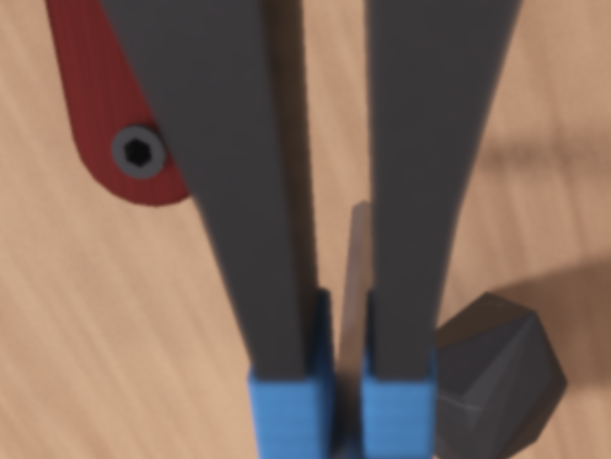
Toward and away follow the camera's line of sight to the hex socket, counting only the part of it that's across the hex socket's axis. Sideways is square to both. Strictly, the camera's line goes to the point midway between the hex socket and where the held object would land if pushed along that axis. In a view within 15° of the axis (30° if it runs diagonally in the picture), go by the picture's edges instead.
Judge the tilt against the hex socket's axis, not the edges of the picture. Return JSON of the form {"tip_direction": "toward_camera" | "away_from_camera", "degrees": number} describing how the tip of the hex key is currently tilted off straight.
{"tip_direction": "toward_camera", "degrees": 9}
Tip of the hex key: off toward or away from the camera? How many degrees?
Toward, 9°
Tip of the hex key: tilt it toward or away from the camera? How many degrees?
Away, 9°
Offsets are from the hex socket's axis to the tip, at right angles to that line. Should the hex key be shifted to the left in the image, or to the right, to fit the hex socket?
It should be shifted to the left.
